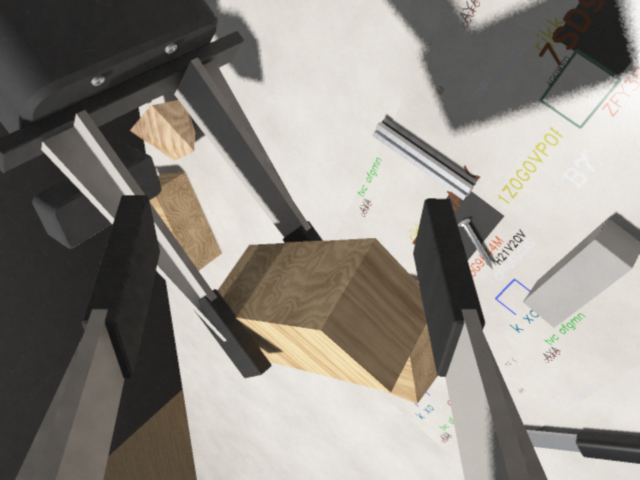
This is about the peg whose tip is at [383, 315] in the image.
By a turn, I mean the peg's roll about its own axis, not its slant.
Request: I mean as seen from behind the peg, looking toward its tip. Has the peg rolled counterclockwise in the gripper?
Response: No
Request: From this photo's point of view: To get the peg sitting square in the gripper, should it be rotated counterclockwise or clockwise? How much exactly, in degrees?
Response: Clockwise, 19°
